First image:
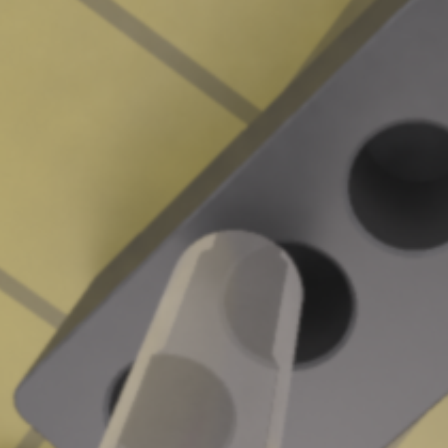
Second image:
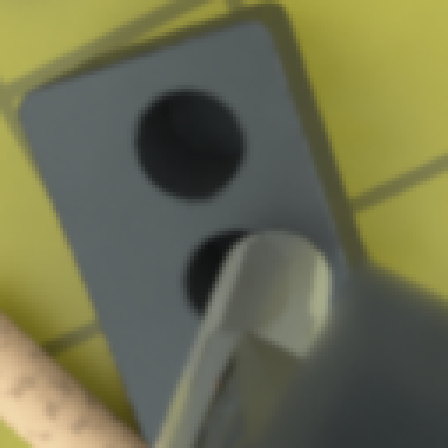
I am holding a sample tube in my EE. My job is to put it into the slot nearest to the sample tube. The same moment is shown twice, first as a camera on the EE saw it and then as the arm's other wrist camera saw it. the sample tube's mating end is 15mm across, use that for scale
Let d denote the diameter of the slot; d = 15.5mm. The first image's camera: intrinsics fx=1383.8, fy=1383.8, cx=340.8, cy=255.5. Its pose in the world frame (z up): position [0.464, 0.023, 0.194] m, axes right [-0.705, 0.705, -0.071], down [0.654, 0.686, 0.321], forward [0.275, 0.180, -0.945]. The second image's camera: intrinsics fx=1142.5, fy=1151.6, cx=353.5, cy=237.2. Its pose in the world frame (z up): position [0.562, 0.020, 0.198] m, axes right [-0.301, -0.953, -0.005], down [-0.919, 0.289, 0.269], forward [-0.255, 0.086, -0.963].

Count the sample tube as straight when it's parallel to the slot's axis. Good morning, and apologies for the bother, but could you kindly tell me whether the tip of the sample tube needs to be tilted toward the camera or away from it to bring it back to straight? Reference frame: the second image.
Away
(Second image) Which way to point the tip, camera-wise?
Away from the camera.
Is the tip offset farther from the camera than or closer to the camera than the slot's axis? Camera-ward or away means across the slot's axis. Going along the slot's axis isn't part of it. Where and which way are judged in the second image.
closer
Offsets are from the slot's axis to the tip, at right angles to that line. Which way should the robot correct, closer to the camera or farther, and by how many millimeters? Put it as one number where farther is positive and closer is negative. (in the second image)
+4.2 mm
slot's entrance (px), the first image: (287, 306)
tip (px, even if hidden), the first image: (236, 290)
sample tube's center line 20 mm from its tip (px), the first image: (218, 357)
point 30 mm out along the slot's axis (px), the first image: (255, 413)
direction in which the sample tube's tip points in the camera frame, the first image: [0.02, -0.31, 0.95]
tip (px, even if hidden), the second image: (276, 280)
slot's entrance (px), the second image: (237, 284)
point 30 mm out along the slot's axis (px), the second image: (212, 361)
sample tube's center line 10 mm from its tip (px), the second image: (270, 307)
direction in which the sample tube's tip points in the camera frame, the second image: [0.02, -0.31, 0.95]
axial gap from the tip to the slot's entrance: 6.3 mm
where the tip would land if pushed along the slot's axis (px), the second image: (279, 266)
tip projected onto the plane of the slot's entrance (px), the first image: (244, 272)
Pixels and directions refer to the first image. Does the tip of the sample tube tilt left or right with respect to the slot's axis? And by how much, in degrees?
2.5° left
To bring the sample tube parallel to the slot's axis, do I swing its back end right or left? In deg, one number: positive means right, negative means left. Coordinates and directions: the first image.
-2.5
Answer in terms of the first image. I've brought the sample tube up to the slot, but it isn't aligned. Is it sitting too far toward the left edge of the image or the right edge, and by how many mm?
The left edge, 6.3 mm
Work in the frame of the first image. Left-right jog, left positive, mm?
-6.3 mm
